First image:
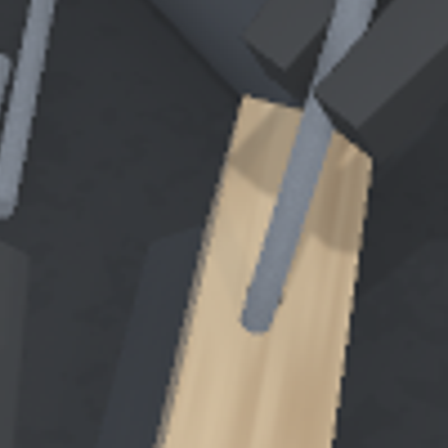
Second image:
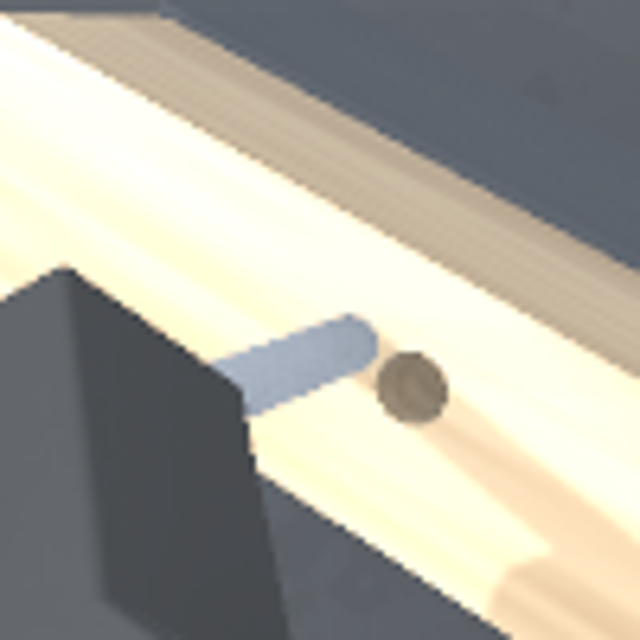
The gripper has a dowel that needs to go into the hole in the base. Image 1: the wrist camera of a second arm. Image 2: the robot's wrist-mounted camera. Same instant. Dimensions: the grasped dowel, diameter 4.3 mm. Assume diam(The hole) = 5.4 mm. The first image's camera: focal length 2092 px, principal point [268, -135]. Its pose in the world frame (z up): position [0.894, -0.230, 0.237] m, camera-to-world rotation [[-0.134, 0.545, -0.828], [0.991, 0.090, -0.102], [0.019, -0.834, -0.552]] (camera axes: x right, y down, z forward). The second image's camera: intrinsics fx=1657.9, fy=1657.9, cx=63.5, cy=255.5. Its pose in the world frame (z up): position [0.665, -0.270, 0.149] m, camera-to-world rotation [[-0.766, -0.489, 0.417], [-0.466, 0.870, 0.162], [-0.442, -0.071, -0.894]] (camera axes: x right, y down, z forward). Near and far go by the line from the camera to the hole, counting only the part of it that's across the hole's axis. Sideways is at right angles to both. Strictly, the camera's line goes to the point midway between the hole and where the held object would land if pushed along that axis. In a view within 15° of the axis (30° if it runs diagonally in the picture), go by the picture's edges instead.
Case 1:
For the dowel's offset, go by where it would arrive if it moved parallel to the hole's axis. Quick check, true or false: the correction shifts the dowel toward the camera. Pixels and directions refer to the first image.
False
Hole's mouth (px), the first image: [265, 294]
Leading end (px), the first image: [255, 321]
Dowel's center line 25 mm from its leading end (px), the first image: [297, 188]
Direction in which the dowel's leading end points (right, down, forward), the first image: [-0.22, 0.80, 0.56]
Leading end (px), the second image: [350, 343]
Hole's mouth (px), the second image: [411, 388]
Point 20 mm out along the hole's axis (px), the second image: [297, 445]
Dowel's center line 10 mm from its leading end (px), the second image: [294, 365]
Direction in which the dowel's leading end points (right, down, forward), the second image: [0.53, -0.10, 0.84]
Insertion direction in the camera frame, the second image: [0.53, -0.10, 0.84]
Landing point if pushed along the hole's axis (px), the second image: [351, 343]
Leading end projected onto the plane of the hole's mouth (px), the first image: [255, 322]
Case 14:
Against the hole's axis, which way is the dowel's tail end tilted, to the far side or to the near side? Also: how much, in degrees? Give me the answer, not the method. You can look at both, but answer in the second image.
0 degrees
